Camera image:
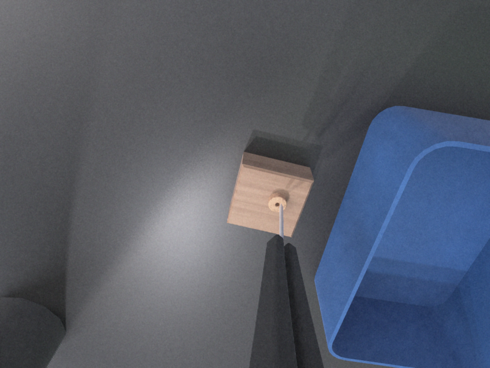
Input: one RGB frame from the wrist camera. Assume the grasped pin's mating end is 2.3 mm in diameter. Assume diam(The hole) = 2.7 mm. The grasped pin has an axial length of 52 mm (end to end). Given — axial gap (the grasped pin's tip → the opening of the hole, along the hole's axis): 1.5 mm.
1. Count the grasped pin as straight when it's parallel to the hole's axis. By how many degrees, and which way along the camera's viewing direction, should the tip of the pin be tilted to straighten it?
10° away from the camera
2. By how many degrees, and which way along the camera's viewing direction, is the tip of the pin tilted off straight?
10° toward the camera
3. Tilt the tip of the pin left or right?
Left
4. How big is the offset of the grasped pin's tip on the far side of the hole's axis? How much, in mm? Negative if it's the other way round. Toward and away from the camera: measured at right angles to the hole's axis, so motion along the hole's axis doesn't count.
-1.9
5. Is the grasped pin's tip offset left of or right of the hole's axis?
Right
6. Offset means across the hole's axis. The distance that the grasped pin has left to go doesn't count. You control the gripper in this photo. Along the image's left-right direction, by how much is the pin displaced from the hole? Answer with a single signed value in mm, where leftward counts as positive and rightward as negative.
-2.3 mm
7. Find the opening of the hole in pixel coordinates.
(277, 204)
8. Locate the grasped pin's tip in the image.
(281, 203)
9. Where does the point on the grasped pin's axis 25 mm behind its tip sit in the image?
(281, 233)
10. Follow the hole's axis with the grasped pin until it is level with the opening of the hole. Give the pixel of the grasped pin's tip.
(281, 202)
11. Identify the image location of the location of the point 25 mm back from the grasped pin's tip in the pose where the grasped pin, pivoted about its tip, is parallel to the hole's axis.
(283, 227)
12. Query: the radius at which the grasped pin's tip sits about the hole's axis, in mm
3.0 mm
